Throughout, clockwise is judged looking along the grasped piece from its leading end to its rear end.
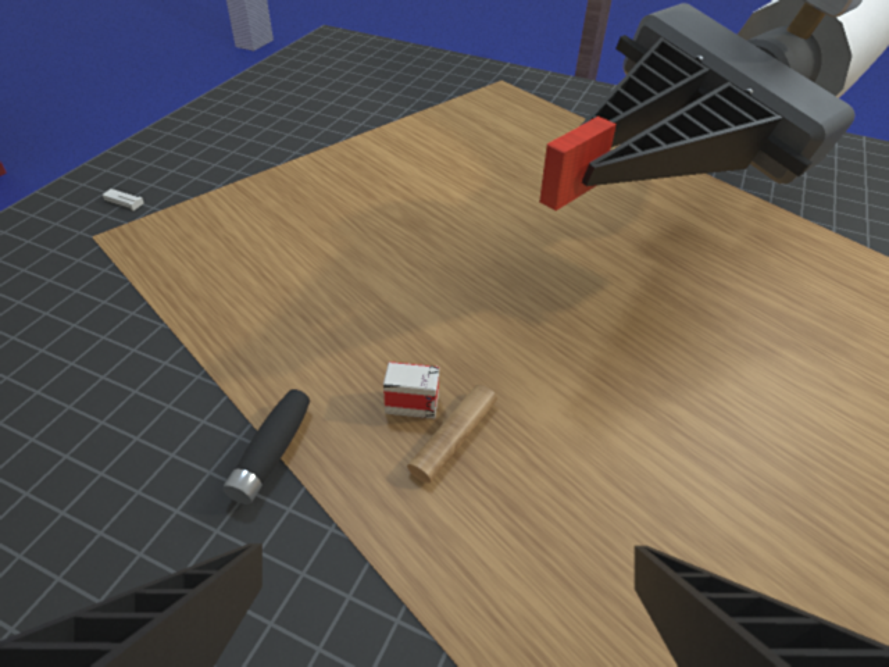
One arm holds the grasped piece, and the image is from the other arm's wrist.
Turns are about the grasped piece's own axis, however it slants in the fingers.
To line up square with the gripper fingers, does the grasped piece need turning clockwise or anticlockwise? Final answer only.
Clockwise
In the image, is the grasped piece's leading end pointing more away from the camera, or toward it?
Toward
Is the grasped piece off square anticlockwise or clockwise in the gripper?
Anticlockwise
